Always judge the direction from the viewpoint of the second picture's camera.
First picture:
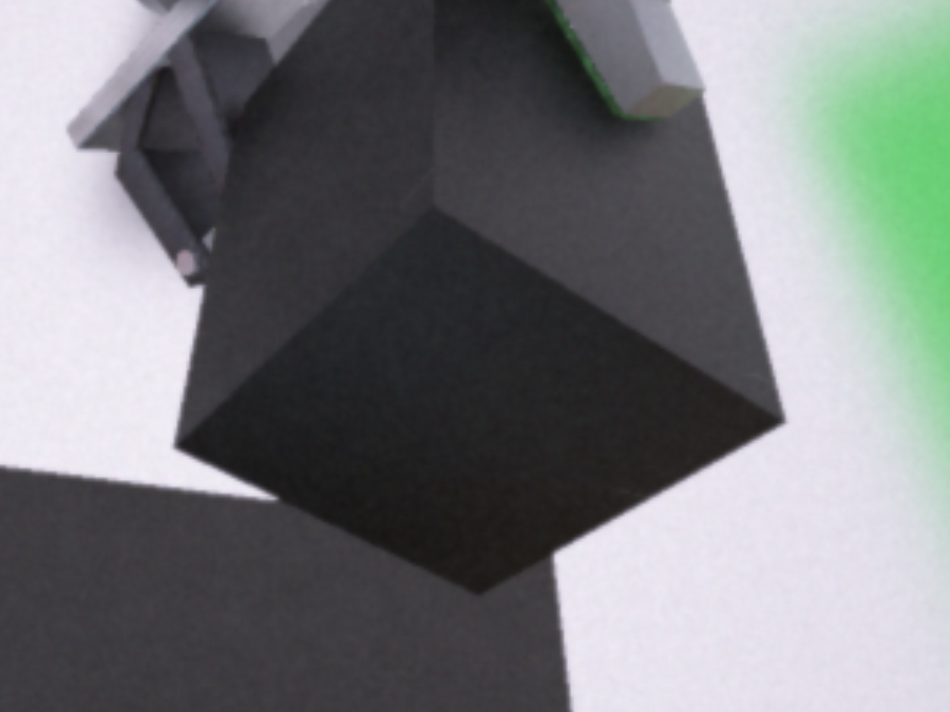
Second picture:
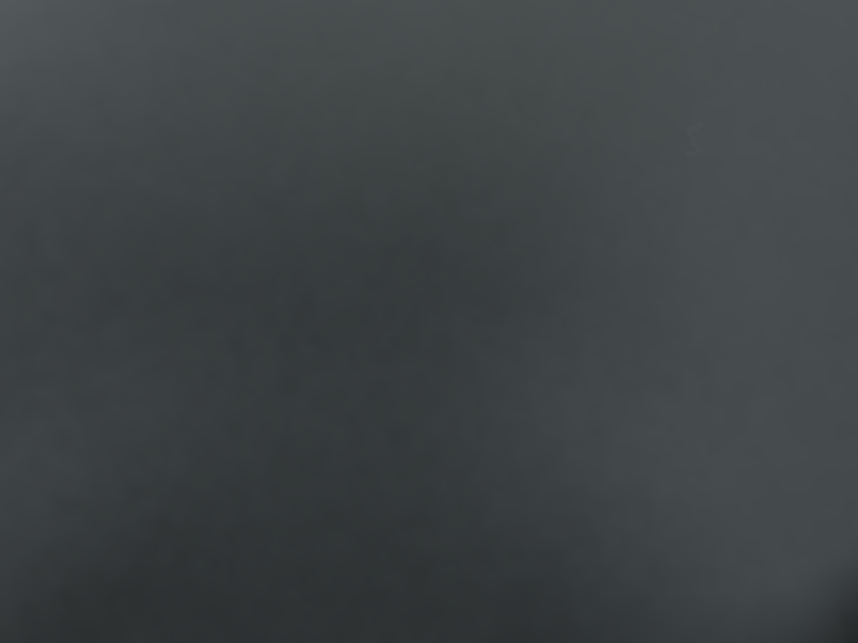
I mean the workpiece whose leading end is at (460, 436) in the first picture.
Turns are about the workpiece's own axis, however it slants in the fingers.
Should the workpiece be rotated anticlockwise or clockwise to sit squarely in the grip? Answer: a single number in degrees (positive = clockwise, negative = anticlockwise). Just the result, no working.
-6
